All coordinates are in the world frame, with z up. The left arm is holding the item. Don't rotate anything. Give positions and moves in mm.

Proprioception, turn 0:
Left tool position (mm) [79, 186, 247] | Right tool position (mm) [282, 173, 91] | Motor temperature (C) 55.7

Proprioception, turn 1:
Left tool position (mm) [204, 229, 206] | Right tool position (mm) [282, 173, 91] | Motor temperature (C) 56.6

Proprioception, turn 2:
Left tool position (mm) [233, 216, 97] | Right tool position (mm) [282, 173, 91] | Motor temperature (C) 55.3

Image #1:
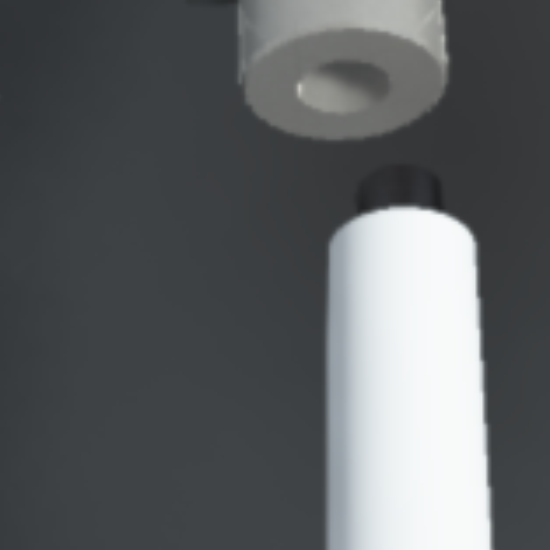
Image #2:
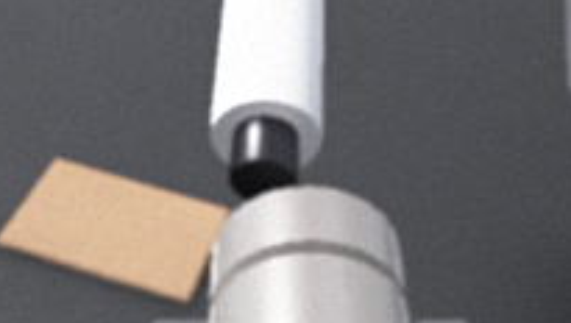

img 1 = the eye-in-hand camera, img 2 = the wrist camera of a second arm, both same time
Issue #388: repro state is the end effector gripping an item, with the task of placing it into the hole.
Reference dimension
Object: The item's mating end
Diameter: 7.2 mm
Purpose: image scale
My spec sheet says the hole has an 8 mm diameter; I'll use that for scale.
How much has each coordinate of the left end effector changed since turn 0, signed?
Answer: [154, 30, -150]
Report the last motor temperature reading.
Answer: 55.3 C
